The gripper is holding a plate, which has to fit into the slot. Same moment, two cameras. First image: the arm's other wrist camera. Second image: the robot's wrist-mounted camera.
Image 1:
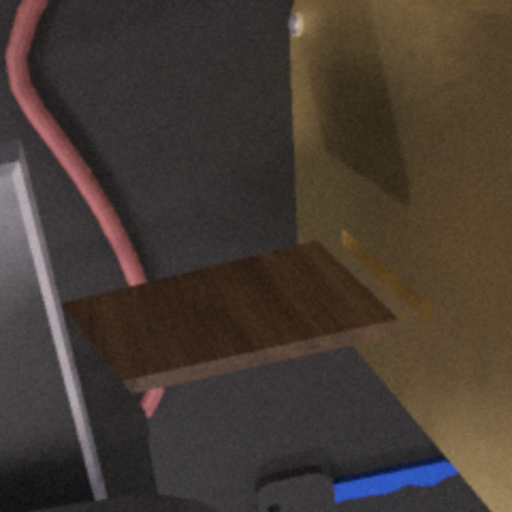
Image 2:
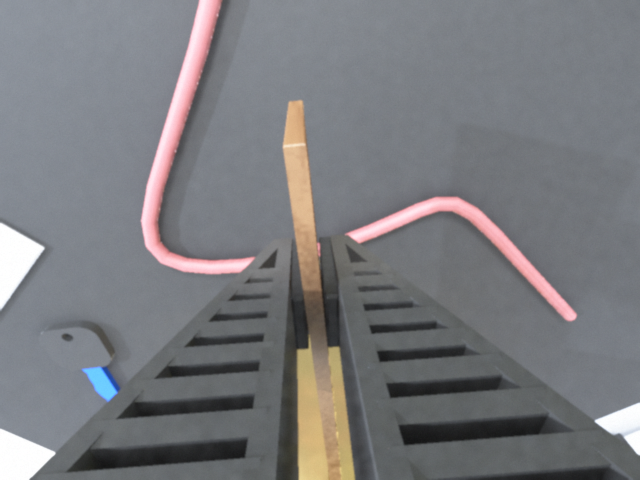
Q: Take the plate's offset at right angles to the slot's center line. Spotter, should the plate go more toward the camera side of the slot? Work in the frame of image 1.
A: No
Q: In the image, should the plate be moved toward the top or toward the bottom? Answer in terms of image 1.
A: Top
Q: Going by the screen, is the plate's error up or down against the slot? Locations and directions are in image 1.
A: The error is down on the screen.
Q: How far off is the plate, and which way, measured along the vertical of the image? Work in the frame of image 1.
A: 1 mm toward the bottom
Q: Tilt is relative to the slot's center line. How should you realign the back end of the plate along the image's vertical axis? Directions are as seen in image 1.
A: Tilt it up
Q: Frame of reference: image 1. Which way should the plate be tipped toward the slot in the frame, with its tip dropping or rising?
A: dropping
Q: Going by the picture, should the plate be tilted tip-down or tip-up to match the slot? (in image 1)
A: tip-down
